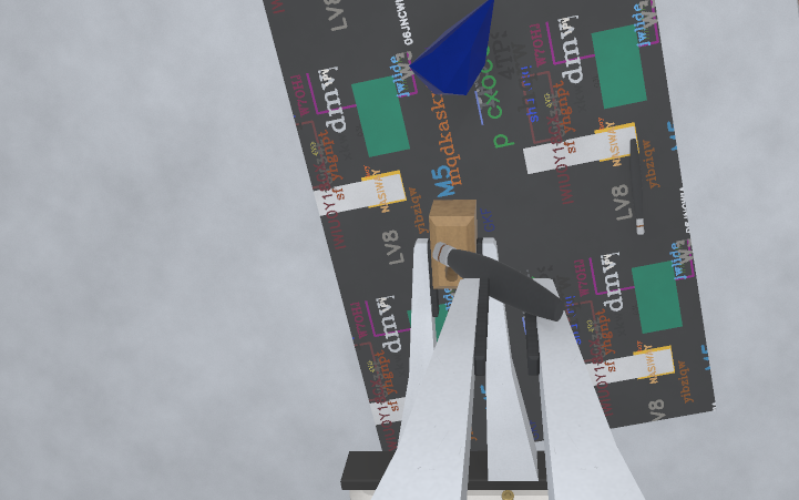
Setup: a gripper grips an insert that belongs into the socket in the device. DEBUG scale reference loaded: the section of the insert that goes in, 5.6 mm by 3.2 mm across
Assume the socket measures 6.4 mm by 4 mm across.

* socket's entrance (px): (451, 273)
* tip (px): (437, 250)
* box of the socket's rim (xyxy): [445, 264, 457, 281]
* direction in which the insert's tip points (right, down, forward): [-0.41, -0.08, 0.91]
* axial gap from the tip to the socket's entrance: 6.6 mm
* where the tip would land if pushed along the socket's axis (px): (439, 240)

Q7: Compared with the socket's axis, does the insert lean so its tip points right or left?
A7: left

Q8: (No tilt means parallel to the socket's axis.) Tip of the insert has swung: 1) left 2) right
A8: 1

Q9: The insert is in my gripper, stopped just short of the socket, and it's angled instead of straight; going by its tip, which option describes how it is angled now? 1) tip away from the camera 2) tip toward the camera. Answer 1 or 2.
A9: 1

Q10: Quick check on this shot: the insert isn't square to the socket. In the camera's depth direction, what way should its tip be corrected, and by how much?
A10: Toward the camera, 22.0°

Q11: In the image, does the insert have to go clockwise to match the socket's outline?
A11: No.

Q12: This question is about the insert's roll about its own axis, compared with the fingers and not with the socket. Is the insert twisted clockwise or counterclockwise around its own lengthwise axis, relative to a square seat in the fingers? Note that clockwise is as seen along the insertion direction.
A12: clockwise

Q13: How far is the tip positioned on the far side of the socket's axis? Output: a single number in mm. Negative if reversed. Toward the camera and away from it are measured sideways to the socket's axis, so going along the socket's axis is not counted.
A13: -10.6

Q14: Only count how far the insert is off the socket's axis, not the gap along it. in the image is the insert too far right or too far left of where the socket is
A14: too far left
